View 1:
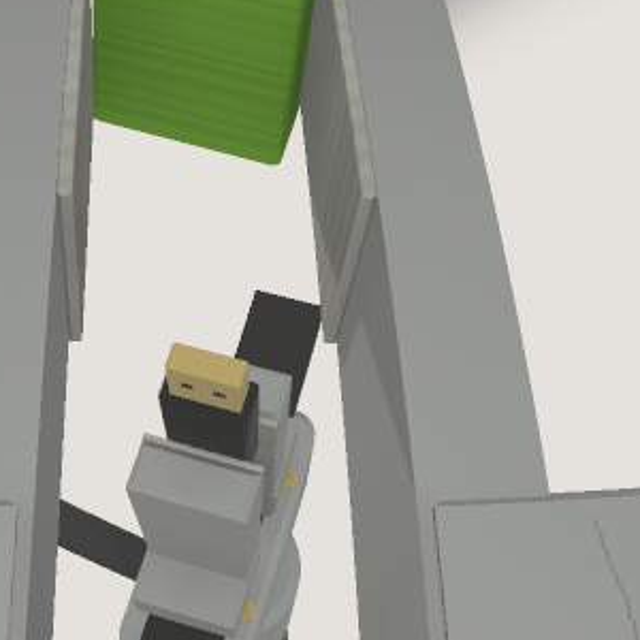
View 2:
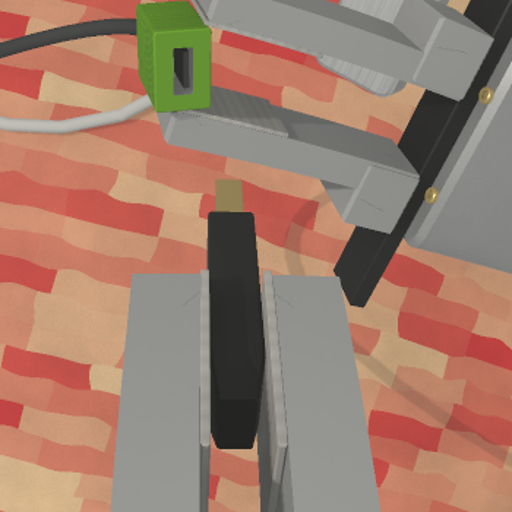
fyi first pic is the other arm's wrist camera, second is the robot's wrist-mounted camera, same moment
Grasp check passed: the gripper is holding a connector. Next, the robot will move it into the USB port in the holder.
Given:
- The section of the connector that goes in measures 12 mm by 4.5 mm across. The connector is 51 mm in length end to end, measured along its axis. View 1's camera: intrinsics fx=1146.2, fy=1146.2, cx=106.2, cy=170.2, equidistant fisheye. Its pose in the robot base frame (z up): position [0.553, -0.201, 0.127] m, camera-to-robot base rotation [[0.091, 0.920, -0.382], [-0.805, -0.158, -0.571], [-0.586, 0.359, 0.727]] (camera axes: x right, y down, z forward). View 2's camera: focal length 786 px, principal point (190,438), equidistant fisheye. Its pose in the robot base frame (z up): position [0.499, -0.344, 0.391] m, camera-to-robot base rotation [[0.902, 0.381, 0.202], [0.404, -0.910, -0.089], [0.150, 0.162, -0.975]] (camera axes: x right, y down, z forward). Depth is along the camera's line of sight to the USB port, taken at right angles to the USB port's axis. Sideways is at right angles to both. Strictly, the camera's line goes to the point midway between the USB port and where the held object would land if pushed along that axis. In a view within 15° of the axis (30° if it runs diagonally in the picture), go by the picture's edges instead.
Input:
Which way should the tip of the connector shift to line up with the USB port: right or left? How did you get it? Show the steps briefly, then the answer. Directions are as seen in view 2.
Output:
Tip at (227,206), USB port at (183,71)
Gap along the axis ≈ 56.8 mm
Pushed straight in, it lands at (164,86)
Its miss has a component of 23.3 px left
Scale that way ≈ 4.22 px/mm
Offset = 23.3 / 4.22 = 5.5 mm
Answer: right

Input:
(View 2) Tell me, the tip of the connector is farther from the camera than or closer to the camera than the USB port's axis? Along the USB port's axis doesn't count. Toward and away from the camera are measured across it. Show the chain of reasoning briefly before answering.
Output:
View 2: tip at (227,206), USB port at (183,71)
View 1: tip at (206,364), USB port at (201,104)
Let g be the gap along the axis, d the offset away from view 2's camera, and s the offset to the right in view 2
s ≈ -5.5 mm
In view 2 it looks 24.9 mm out along the axis: 0.42 g + 0.91 d + 0.03 s = 24.9
In view 1 it looks 38.9 mm out along the axis: 0.73 g + 0.43 d + 0.53 s = 38.9
Solving: g = 56.4 mm, d = 1.5 mm
Answer: farther

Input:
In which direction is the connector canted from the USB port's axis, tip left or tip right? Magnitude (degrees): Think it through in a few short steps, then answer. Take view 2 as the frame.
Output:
Tip at (227,206)
50 mm back along its center line: (236,420)
If it were straight, that would be at (323,403)
The difference has a component of 84.9 px left
At about 7.45 px/mm, that's 84.9 / 7.45 = 11.4 mm
Its tail end leans asin(11.4 / 50) = 13° that way, so its tip points right
Answer: right, 13°

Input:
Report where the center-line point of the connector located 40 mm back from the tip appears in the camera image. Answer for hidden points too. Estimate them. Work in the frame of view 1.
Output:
(213,443)

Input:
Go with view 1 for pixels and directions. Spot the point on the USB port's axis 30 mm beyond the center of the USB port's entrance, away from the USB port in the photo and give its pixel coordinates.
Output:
(186,270)

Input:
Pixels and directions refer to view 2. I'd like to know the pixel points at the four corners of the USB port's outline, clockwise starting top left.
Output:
(172,48), (193,47), (193,93), (173,95)

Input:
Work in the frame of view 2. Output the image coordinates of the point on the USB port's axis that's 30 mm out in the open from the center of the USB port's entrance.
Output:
(215,124)

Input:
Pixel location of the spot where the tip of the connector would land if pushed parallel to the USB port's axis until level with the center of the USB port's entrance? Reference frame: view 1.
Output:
(241,86)
